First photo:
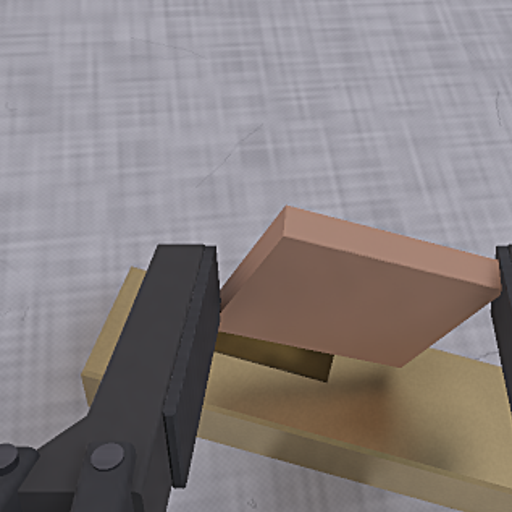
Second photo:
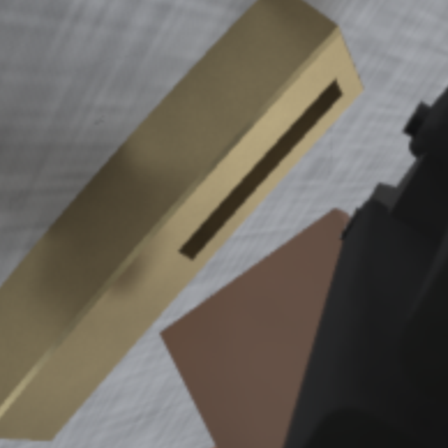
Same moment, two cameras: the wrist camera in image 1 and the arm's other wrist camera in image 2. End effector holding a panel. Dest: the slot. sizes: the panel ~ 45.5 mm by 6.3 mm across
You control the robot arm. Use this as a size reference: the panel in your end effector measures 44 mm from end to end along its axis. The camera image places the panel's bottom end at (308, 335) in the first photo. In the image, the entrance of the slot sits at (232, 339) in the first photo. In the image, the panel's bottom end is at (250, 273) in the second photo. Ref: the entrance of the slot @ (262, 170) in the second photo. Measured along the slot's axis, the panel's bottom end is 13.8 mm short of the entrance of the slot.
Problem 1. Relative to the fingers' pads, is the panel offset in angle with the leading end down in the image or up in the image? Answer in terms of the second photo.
up
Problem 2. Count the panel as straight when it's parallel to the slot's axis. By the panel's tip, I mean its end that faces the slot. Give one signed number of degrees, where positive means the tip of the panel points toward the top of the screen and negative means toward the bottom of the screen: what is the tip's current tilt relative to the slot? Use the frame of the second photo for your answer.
18
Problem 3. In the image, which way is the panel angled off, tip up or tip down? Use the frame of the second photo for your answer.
Tip up
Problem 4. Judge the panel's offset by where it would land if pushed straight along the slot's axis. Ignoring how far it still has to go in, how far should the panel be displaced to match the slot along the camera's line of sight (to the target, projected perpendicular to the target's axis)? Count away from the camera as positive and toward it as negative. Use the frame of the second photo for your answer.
+1 mm
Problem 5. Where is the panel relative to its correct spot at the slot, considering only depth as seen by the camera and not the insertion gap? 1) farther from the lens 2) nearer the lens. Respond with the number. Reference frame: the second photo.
2
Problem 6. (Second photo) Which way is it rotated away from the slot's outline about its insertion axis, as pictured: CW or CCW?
CCW
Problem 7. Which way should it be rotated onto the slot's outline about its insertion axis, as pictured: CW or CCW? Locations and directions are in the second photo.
CW
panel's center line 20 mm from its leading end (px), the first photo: (346, 299)
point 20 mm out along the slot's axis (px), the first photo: (235, 296)
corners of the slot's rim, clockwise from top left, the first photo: (142, 296), (335, 349), (327, 383), (128, 328)
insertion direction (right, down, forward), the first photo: [-0.13, 0.65, 0.74]
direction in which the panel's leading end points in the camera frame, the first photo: [-0.43, 0.55, 0.72]
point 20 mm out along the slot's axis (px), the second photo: (331, 230)
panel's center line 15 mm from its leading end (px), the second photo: (285, 338)
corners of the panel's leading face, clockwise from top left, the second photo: (158, 332), (335, 206), (347, 211), (175, 333)
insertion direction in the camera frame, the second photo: [-0.72, -0.63, 0.29]
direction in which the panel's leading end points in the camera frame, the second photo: [-0.48, -0.83, 0.29]
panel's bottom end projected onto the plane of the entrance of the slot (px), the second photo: (204, 231)
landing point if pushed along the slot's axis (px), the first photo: (302, 363)
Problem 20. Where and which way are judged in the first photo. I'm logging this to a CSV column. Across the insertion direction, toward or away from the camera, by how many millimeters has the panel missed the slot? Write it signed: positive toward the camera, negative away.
4
